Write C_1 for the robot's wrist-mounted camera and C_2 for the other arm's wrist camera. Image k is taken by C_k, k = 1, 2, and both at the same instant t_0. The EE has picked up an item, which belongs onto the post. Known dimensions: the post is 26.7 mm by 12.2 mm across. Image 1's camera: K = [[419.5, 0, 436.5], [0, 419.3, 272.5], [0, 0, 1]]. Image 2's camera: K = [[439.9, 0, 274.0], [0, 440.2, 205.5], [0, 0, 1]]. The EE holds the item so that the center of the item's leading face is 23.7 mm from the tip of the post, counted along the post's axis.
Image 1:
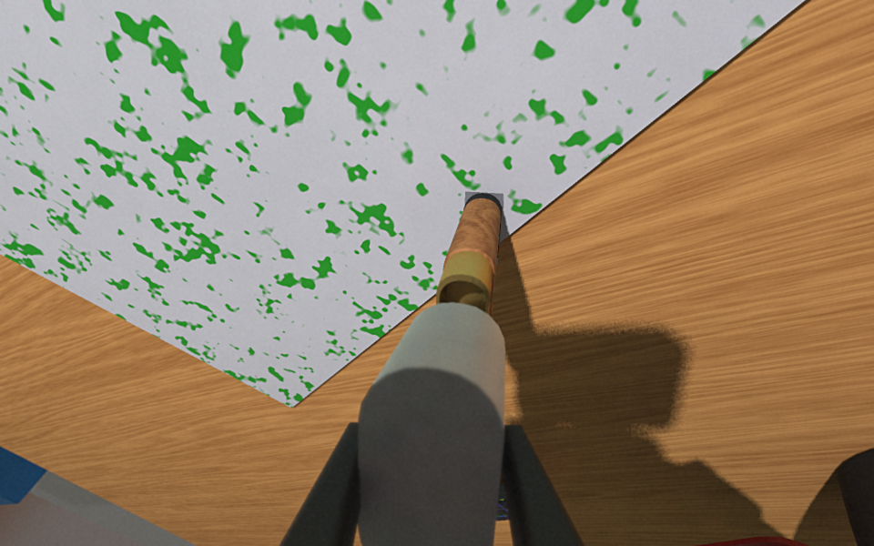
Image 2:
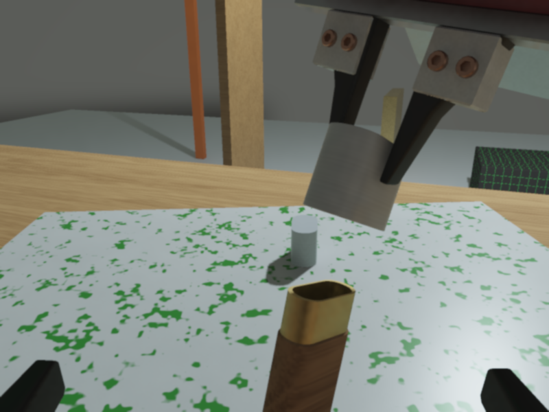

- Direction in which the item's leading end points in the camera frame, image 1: [0.16, -0.23, 0.96]
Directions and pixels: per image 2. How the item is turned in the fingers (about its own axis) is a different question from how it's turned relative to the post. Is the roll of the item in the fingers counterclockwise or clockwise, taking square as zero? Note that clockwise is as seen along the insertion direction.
Clockwise
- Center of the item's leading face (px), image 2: (344, 218)
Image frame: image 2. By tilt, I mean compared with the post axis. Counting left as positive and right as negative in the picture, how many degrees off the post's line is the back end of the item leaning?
-7°
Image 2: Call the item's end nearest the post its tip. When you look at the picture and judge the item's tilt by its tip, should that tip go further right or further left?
The tip should go further right.
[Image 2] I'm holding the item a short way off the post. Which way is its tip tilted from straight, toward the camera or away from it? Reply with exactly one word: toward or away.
toward
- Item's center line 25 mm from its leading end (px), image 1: (426, 484)
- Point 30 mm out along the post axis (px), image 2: (342, 198)
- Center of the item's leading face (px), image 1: (452, 386)
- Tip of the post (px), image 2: (323, 290)
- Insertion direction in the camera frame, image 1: [0.17, -0.43, 0.89]
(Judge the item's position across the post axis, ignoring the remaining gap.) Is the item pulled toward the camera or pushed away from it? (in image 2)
pushed
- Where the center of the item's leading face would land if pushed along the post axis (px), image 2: (329, 290)
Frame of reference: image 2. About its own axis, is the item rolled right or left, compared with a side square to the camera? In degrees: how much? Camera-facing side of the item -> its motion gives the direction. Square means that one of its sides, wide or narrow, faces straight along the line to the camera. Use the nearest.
Left, 34°
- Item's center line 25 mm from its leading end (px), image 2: (370, 141)
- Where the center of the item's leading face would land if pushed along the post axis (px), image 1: (466, 318)
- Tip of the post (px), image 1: (461, 325)
